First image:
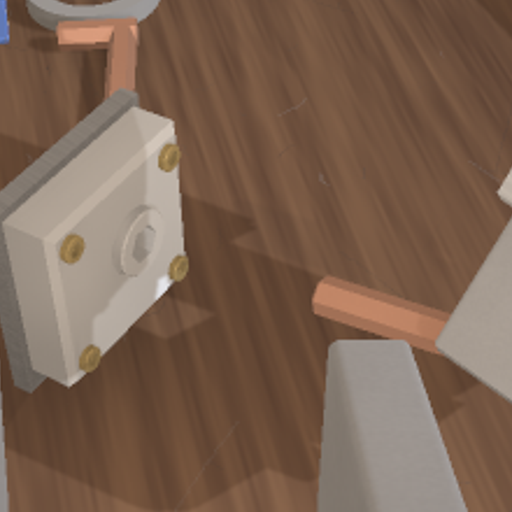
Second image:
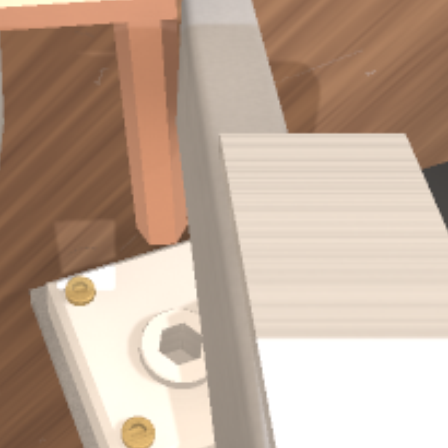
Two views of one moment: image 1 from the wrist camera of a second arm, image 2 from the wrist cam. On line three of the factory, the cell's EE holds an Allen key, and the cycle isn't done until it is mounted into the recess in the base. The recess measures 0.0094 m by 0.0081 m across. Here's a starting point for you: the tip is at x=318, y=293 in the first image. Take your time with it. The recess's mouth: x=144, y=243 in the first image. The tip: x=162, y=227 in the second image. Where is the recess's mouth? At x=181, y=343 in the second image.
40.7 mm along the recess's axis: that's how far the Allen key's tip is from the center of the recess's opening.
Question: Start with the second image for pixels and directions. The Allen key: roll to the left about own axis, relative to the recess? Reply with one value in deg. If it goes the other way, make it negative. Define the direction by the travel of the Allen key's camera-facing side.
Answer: 20
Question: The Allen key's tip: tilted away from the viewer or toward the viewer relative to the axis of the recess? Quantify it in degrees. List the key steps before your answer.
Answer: If it were straight, the Allen key would be seen about 36° from end-on
It's seen about 34° from end-on
Its back end leans 36 - 34 = 2° toward the viewer, so its tip points away from the viewer
Answer: Away, 2°
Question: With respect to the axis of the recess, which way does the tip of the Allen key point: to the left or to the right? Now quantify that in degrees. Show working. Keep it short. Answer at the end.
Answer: Tip at x=162, y=227
50 mm back along its center line: x=144, y=15
If it were straight, that would be at x=179, y=7
The difference has a component of 34.1 px to the left
At about 7.55 px/mm, that's 34.1 / 7.55 = 4.5 mm
Its back end leans asin(4.5 / 50) = 5° that way, so its tip points to the right
Answer: Right, 5°
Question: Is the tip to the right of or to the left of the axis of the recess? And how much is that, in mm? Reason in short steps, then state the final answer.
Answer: Tip at x=162, y=227, recess at x=181, y=343
Gap along the axis ≈ 40.7 mm
Pushed straight in, it lands at x=152, y=351
Its miss has a component of 27.8 px to the left
Scale that way ≈ 5.22 px/mm
Offset = 27.8 / 5.22 = 5.3 mm
Answer: Left, 5.3 mm
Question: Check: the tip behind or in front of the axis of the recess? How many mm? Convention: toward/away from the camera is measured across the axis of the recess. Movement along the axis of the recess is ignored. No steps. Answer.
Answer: In front, 2.4 mm
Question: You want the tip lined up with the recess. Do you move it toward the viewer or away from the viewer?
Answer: Away
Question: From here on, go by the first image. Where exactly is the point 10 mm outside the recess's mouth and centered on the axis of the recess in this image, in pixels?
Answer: x=181, y=259
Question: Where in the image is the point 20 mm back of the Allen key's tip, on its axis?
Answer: x=408, y=322
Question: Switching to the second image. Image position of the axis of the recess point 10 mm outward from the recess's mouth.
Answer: x=184, y=316
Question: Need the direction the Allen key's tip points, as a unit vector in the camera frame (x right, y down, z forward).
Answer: [0.10, 0.68, 0.73]
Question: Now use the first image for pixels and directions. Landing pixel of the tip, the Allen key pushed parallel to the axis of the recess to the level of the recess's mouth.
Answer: x=159, y=229
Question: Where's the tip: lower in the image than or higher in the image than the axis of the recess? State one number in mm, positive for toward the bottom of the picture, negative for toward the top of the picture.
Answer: -4.1
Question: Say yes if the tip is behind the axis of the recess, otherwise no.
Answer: Yes
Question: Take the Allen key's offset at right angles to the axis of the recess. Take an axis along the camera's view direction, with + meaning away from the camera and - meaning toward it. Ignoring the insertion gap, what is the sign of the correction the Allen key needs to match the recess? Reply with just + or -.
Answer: -
